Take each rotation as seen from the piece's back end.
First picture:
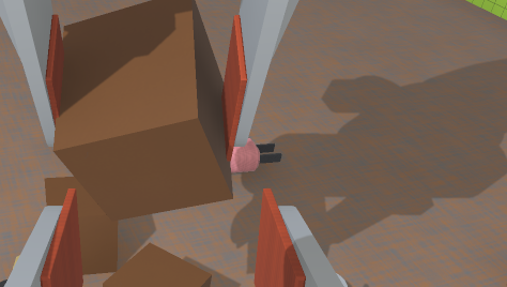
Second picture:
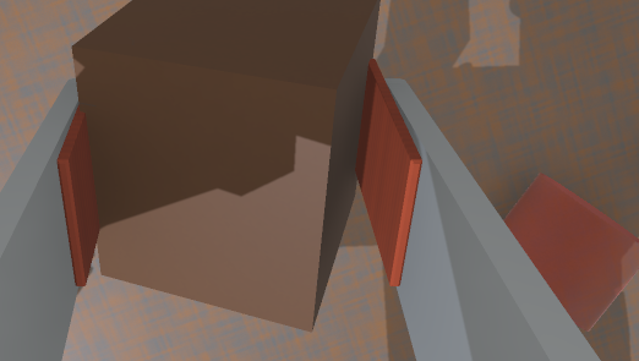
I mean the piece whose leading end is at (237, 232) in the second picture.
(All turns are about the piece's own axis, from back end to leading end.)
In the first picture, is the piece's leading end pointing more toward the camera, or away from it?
toward
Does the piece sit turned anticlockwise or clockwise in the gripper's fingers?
clockwise
